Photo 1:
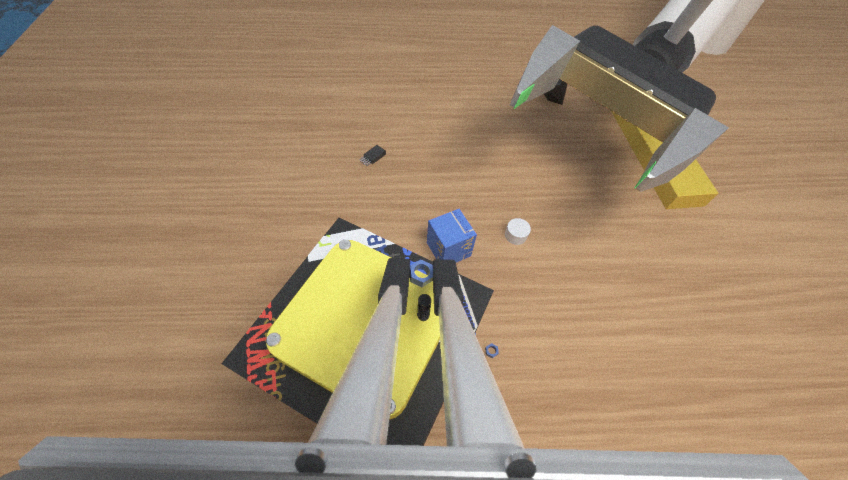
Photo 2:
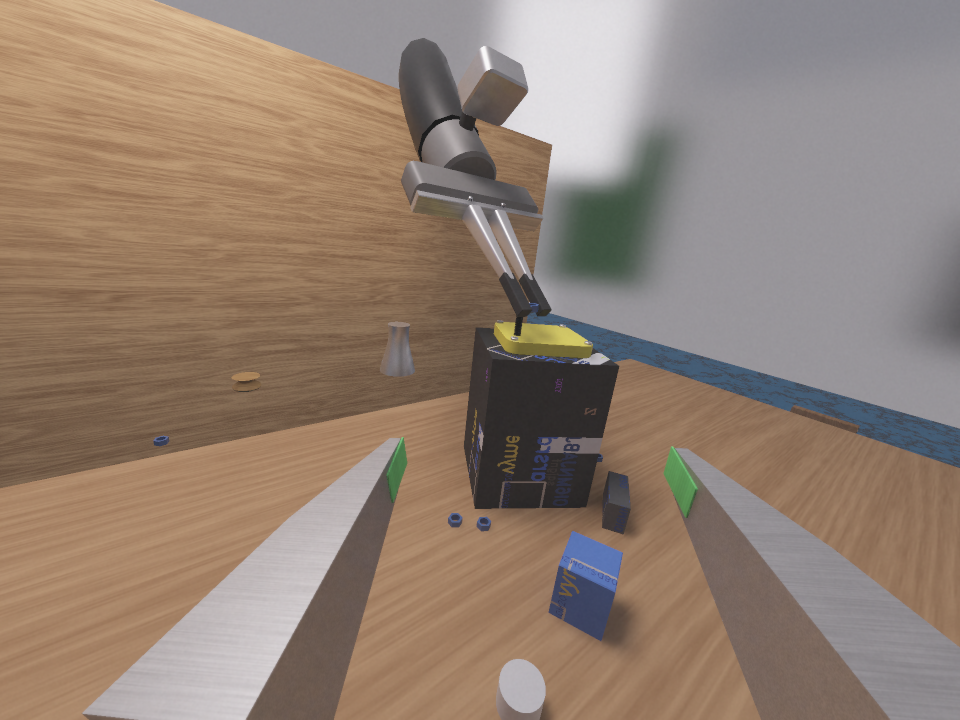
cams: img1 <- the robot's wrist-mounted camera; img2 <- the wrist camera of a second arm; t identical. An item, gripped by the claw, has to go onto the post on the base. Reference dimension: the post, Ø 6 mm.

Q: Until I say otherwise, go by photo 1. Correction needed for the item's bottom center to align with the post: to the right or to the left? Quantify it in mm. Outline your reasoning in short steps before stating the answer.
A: Bottom at (420, 276), post at (424, 299)
Gap along the axis ≈ 2.8 mm
Pushed straight on, it lands at (420, 279)
Its miss has a component of 5.9 px to the left
Scale that way ≈ 2.29 px/mm
Offset = 5.9 / 2.29 = 2.6 mm
Answer: Right, 2.6 mm
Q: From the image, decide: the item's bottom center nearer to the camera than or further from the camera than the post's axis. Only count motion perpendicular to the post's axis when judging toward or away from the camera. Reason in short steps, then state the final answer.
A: Photo 1: bottom at (420, 276), post at (424, 299)
Photo 2: bottom at (531, 311), post at (520, 312)
Let g be the gap along the axis, d the offset away from photo 1's camera, and s the offset to the right in photo 1
s ≈ -2.6 mm
In photo 1 it looks 9.9 mm out along the axis: 0.4 g + 0.92 d + 0.02 s = 9.9
In photo 2 it looks 1.8 mm out along the axis: 0.99 g - 0.13 d - 0.11 s = 1.8
Solving: g = 2.8 mm, d = 9.6 mm
Answer: Further
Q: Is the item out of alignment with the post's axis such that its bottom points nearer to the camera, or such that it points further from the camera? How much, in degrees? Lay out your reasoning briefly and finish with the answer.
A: Bottom at (420, 276)
10 mm back along its center line: (423, 265)
If it were straight, that would be at (420, 265)
The difference has a component of 0.5 px further from the camera
At about 2.12 px/mm, that's 0.5 / 2.12 = 0.2 mm
Its top leans asin(0.2 / 10) = 1° that way, so its bottom points nearer to the camera
Answer: Nearer, 1°
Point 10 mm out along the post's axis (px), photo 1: (425, 289)
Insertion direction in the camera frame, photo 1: [-0.03, 0.53, 0.84]
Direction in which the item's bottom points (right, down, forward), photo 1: [-0.15, 0.54, 0.83]
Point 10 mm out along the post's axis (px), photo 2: (522, 299)
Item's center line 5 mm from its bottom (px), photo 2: (531, 304)
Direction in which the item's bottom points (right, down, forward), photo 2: [-0.01, 0.92, 0.39]
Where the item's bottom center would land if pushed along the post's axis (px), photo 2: (530, 314)
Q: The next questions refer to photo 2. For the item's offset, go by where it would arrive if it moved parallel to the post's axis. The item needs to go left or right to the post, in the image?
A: Left
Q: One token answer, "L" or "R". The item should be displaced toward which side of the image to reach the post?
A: L
